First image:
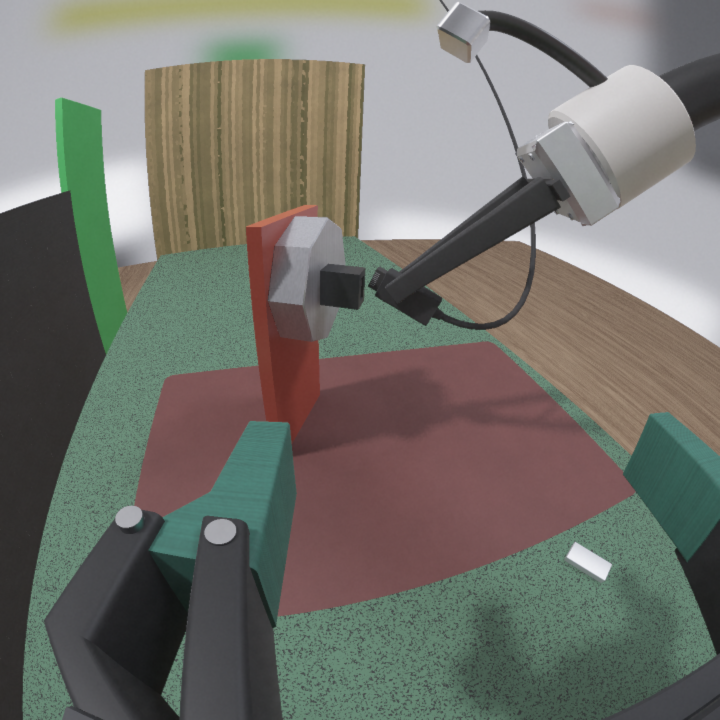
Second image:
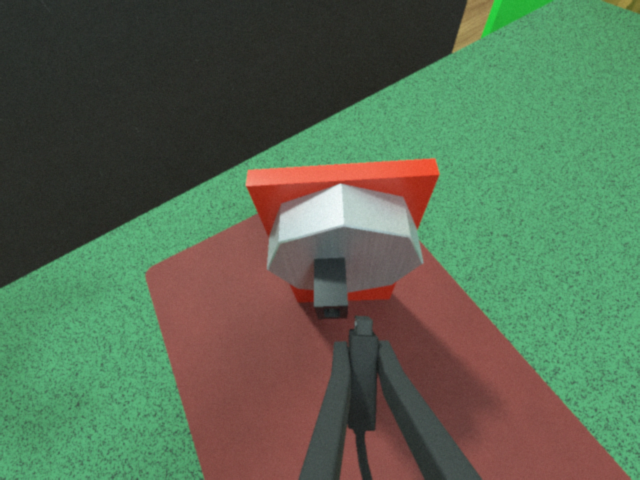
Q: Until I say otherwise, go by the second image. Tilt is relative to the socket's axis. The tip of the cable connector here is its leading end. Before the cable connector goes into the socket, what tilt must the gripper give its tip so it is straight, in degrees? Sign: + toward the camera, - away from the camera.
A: -22°
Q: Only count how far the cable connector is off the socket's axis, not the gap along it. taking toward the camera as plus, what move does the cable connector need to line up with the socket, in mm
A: -3.6 mm
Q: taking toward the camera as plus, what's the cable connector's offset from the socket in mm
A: +3.6 mm
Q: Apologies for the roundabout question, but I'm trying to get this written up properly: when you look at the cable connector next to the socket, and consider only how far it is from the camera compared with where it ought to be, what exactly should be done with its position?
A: Move it farther from the camera
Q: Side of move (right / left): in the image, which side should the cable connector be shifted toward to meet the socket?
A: Left
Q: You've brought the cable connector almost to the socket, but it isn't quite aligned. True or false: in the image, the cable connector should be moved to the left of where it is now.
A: True
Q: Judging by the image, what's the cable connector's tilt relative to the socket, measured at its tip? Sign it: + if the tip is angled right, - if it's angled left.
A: 6°
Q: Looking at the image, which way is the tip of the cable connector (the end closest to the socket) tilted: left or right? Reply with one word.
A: right
